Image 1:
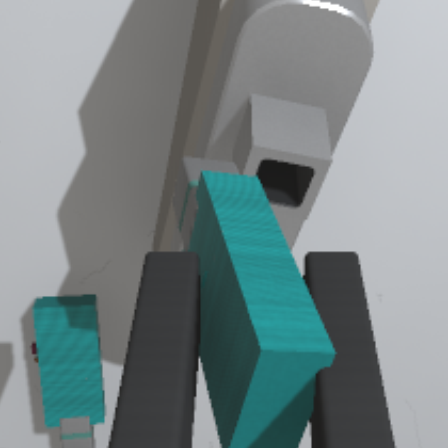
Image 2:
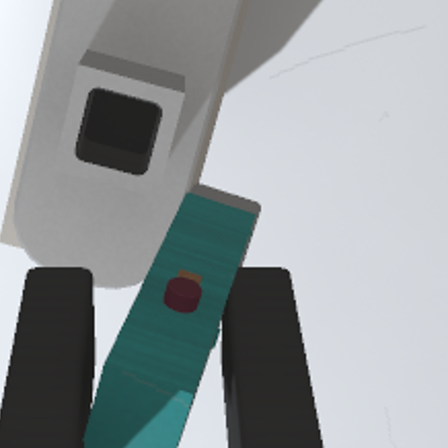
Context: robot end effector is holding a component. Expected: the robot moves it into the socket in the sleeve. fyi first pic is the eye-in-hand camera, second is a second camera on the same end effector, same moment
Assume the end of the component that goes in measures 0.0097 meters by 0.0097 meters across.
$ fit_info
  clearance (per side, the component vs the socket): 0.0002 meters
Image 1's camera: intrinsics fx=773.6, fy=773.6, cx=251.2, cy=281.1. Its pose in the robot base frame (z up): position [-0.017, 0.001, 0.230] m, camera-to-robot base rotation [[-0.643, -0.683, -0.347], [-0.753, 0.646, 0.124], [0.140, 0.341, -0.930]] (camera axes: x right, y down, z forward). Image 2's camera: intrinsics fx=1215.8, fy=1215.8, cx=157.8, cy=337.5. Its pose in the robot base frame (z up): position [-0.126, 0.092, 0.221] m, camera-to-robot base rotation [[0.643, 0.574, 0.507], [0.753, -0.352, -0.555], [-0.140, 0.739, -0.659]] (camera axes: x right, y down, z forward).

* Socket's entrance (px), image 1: [281, 184]
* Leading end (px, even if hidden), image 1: [203, 183]
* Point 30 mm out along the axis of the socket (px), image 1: [289, 303]
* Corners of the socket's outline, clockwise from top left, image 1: [262, 159], [314, 169], [298, 207], [249, 198]
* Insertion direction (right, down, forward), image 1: [-0.02, -0.74, 0.67]
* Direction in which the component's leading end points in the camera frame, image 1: [-0.21, -0.60, 0.77]
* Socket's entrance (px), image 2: [118, 132]
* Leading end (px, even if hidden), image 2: [219, 222]
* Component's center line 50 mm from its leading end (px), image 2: [135, 430]
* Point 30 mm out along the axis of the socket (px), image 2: [105, 180]
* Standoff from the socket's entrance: 0.0111 m
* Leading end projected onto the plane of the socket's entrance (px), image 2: [217, 202]
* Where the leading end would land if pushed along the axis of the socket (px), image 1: [204, 142]
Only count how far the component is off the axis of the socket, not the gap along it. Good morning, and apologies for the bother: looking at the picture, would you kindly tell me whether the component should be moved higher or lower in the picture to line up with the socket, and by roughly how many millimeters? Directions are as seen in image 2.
Higher, by 10.1 mm
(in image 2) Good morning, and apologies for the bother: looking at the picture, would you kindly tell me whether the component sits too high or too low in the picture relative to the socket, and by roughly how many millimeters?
Too low, by 10.1 mm
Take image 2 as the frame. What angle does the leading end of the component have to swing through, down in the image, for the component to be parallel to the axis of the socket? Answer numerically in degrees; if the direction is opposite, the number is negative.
10
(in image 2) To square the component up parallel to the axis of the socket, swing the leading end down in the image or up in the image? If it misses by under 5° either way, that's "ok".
Down
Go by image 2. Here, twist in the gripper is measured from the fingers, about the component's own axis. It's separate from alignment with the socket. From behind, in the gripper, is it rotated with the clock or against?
with
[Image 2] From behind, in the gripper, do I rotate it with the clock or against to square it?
against
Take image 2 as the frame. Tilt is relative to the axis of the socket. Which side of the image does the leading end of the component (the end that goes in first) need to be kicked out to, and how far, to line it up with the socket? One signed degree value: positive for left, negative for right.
11°
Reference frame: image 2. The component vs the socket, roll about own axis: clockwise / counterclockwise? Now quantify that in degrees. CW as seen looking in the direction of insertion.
Clockwise, 1°
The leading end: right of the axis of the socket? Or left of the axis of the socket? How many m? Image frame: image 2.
Right, 0.0142 m
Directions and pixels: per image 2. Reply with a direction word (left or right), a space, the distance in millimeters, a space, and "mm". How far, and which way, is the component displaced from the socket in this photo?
right 14.2 mm
